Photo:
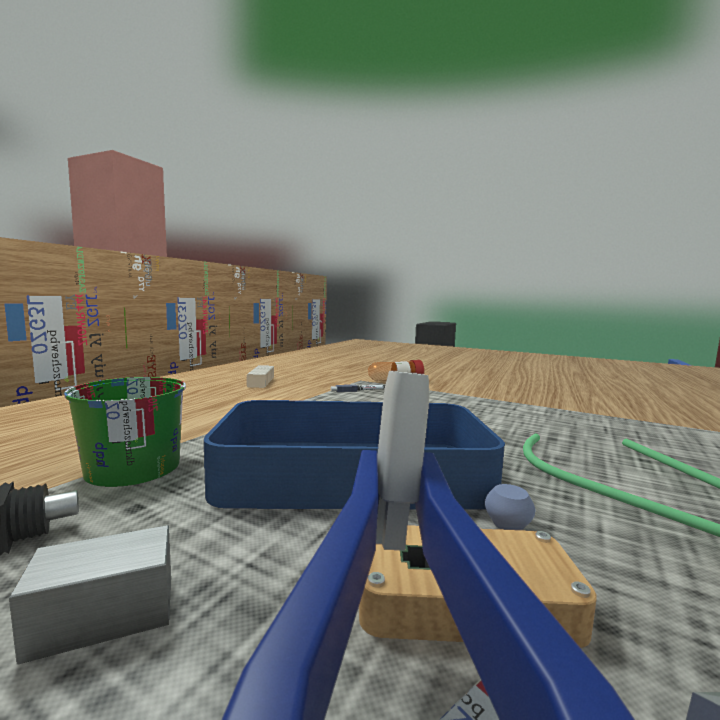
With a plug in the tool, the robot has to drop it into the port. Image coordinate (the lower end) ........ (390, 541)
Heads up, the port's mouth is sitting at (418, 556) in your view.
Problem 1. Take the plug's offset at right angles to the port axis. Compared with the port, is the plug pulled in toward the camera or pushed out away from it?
Pulled in

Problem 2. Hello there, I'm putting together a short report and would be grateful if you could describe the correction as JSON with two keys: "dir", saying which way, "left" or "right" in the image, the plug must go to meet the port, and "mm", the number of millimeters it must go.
{"dir": "right", "mm": 9.6}

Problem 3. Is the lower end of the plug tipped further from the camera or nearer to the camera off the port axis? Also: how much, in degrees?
10° nearer

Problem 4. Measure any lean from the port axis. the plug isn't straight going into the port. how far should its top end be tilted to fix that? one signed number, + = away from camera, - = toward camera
-10°

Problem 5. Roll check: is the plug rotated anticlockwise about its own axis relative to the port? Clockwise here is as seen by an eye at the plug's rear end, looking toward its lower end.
yes

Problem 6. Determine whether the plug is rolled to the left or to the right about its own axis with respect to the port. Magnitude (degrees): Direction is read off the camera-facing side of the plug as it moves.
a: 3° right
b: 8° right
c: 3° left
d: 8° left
b

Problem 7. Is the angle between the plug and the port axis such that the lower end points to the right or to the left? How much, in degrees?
3° left

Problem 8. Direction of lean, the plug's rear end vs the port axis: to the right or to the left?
right

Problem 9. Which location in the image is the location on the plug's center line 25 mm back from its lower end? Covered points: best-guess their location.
(398, 462)

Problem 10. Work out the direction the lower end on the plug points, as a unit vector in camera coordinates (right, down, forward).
[-0.11, 0.99, -0.01]

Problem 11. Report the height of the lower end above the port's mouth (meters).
0.0182

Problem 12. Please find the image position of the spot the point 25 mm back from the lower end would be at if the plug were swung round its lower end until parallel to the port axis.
(393, 466)

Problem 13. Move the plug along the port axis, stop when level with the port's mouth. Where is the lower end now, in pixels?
(387, 593)
